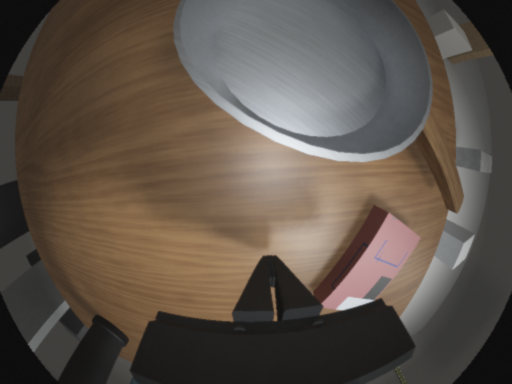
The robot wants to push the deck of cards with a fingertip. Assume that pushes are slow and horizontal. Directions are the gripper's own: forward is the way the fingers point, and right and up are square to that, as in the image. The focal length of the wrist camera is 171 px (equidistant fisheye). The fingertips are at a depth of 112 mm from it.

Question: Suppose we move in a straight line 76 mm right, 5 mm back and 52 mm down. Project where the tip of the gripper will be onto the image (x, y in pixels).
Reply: [346, 294]

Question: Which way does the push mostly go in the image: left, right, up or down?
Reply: right

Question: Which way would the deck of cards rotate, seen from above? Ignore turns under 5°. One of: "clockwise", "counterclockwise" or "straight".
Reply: counterclockwise

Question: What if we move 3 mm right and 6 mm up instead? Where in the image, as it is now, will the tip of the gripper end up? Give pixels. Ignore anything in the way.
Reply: [274, 253]
